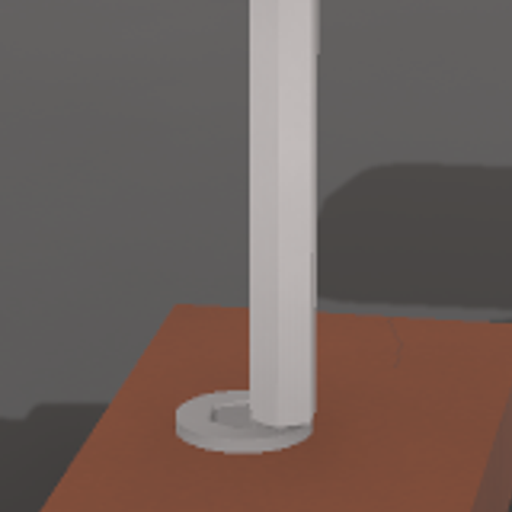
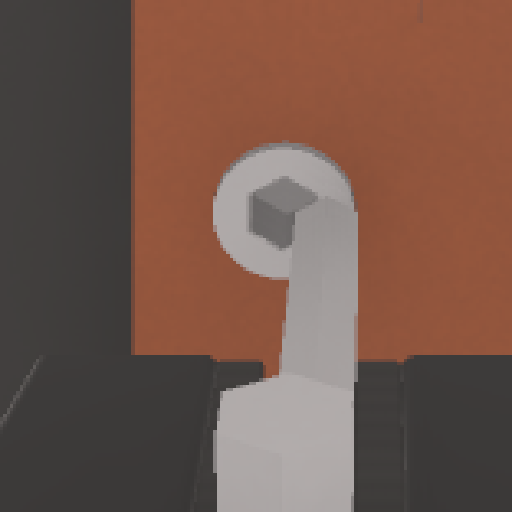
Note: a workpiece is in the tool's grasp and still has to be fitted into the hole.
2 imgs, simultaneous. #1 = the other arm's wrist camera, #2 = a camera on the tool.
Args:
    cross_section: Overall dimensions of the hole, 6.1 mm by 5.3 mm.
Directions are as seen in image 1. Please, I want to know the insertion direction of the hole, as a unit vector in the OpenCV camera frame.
[0.00, 0.93, 0.37]

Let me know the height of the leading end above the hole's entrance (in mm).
0 mm

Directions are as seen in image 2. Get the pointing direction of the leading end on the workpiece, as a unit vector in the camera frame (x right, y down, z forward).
[-0.03, -0.24, 0.97]

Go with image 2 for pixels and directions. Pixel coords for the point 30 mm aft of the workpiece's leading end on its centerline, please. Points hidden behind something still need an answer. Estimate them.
(315, 434)

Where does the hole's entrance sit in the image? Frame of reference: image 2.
(284, 214)

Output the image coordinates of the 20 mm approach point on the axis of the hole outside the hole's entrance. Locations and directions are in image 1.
(242, 177)

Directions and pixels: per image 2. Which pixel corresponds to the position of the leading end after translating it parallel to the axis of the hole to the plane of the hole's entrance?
(327, 226)

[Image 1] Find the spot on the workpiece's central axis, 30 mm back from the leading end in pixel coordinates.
(283, 56)

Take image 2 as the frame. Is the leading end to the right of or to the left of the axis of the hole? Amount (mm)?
Right, 3 mm

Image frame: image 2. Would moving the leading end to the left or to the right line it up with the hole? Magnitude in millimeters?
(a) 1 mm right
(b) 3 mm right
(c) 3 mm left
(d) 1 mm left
c

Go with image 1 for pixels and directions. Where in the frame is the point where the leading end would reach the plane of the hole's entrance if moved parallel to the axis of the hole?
(282, 421)

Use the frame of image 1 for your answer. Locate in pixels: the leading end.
(282, 419)

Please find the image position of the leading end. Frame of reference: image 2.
(327, 227)

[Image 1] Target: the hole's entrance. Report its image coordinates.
(243, 414)

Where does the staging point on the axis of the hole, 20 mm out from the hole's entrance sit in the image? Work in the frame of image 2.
(268, 339)
